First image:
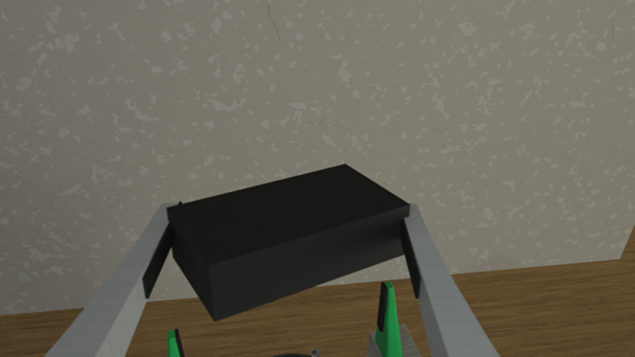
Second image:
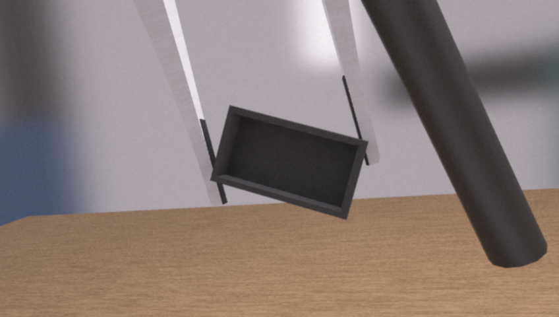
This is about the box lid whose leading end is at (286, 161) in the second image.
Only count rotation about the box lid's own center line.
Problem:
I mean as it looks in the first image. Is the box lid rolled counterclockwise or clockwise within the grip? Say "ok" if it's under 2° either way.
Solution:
Counterclockwise

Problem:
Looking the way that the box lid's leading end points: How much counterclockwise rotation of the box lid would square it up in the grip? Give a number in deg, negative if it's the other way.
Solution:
-31

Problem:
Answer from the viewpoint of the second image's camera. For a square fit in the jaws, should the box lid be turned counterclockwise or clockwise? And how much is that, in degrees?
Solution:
31° counterclockwise

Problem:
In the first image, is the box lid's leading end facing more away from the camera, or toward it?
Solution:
Away
